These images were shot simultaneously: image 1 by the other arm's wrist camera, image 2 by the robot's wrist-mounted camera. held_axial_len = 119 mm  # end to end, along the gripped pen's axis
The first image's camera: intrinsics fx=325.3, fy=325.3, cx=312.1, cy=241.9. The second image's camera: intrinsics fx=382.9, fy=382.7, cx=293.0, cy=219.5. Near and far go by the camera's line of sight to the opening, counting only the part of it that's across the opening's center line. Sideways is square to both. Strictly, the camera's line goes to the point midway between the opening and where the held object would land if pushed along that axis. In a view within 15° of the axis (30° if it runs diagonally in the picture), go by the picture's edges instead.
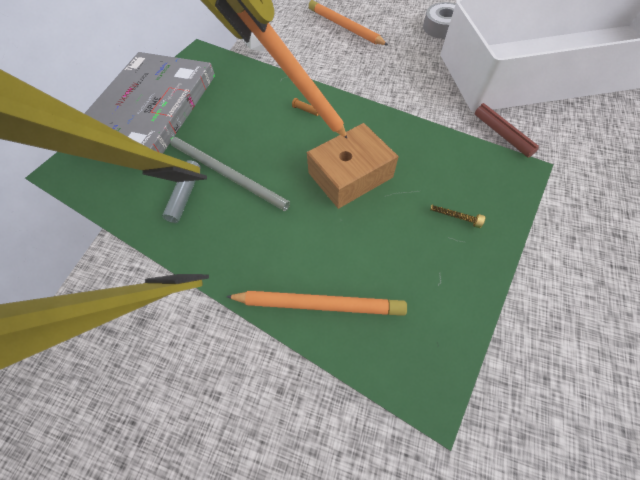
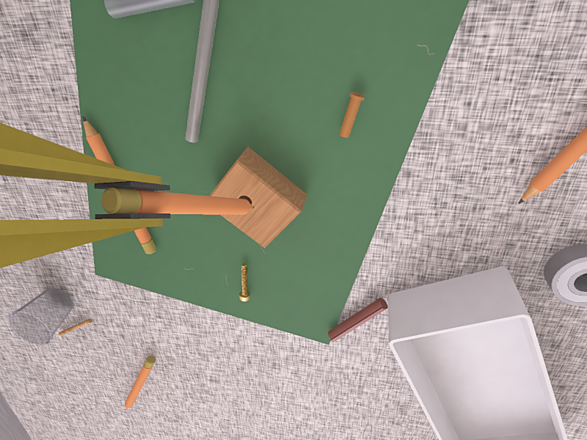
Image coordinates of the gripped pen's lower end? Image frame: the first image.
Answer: (346, 138)
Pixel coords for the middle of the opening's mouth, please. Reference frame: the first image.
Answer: (345, 156)
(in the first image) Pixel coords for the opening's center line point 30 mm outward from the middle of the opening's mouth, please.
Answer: (347, 124)
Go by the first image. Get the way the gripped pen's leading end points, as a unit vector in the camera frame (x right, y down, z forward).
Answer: [0.55, 0.37, 0.75]
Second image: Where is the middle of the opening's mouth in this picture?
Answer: (244, 202)
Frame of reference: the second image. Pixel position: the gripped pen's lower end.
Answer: (253, 207)
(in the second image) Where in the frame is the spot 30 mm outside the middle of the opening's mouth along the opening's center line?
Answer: (230, 224)
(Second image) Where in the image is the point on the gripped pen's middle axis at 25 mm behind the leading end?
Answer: (235, 206)
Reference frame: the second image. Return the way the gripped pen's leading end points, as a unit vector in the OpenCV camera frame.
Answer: [0.34, -0.01, 0.94]
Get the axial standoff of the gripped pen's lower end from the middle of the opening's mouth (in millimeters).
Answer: 9
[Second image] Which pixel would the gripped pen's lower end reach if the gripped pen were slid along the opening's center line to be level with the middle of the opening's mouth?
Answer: (257, 200)
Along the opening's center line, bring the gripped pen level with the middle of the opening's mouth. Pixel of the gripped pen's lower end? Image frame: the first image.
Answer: (346, 147)
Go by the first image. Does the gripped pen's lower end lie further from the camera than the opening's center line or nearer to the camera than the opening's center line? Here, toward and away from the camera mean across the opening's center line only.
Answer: Further
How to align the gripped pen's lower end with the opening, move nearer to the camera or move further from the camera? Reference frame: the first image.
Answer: Nearer
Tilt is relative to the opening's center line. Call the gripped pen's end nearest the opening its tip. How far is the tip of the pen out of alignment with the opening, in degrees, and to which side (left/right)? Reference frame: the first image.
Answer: 31 degrees, right
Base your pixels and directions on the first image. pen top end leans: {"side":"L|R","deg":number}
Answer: {"side":"L","deg":31}
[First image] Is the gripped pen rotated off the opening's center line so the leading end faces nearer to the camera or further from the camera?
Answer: Further
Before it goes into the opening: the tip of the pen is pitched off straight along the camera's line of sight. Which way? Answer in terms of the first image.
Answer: Away from the lens
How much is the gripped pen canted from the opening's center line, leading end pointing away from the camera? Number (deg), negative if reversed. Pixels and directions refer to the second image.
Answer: 21
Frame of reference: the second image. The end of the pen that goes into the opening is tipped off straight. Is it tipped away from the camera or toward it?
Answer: away
